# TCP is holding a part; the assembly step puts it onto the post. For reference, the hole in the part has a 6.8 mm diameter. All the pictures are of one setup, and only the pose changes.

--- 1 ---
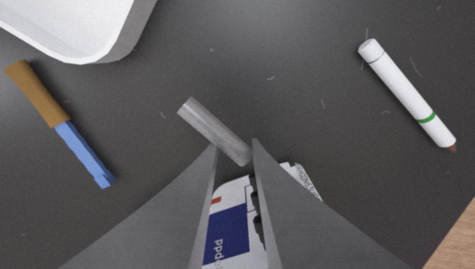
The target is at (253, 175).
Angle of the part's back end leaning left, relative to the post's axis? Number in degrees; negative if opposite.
24.5
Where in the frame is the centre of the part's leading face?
(247, 158)
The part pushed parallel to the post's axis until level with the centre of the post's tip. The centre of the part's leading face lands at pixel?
(255, 177)

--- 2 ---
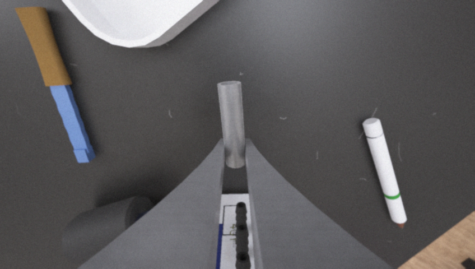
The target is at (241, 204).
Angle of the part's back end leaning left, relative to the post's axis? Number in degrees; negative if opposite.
3.4
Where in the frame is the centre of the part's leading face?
(236, 162)
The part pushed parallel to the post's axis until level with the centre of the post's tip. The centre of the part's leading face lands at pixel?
(237, 206)

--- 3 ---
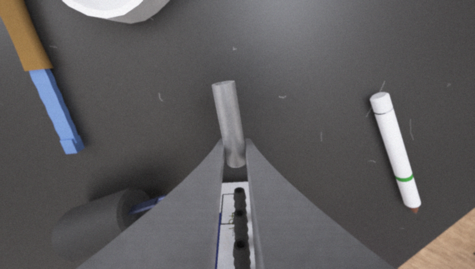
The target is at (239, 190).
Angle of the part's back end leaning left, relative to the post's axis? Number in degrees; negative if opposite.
5.5
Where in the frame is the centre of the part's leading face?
(237, 162)
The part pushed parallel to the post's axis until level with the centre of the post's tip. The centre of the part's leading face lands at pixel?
(238, 185)

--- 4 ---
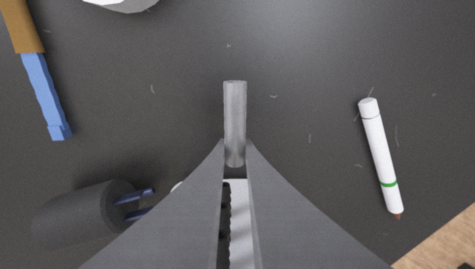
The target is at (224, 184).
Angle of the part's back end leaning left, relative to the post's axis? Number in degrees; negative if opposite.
0.0
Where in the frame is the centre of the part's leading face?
(235, 162)
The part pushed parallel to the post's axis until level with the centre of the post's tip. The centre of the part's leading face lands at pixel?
(235, 182)

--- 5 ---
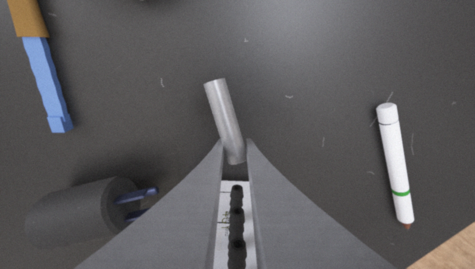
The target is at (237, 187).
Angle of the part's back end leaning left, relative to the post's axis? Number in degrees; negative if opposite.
19.5
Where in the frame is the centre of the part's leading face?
(238, 160)
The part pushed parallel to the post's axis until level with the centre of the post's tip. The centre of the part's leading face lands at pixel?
(237, 178)

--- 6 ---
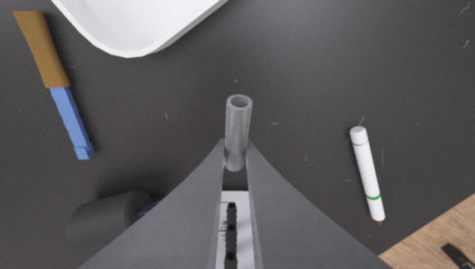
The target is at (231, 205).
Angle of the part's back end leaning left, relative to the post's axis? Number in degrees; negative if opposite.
-2.7
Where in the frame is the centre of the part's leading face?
(234, 163)
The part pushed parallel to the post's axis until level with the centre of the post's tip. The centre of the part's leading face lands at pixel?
(233, 209)

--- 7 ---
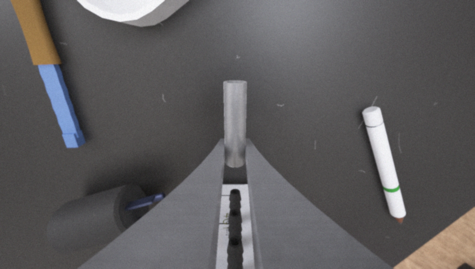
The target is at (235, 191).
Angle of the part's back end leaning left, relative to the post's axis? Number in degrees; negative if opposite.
0.0
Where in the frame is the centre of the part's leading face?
(235, 162)
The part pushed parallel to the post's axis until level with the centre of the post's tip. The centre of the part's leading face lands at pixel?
(235, 191)

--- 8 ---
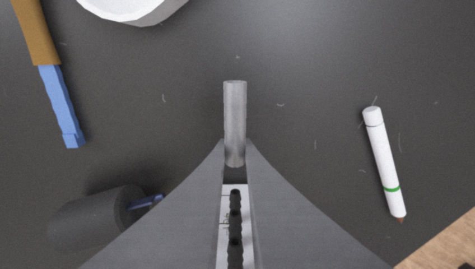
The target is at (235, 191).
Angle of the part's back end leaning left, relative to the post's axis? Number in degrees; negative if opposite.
-0.1
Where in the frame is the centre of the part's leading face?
(235, 162)
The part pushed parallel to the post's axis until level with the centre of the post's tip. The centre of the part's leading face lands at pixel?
(235, 191)
